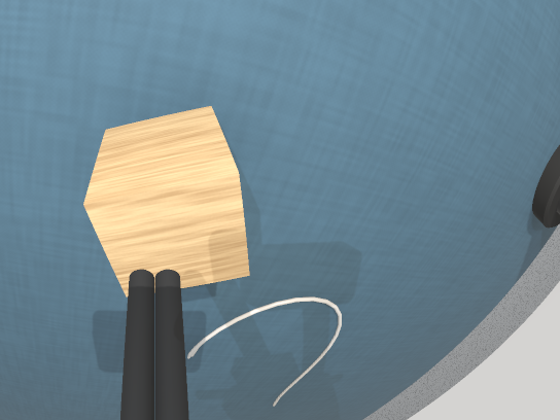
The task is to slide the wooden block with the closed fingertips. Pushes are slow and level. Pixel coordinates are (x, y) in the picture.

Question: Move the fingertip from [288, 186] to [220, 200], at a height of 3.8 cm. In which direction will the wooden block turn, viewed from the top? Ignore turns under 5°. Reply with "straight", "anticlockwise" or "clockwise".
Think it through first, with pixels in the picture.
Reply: In the picture, it goes mostly left.
The center of mass is at [171, 196]. Projected to the push's height, it's at [172, 212].
The push's line passes through the center of mass.
Pushing left, through the center of mass, slides it with almost no turn.
Answer: straight
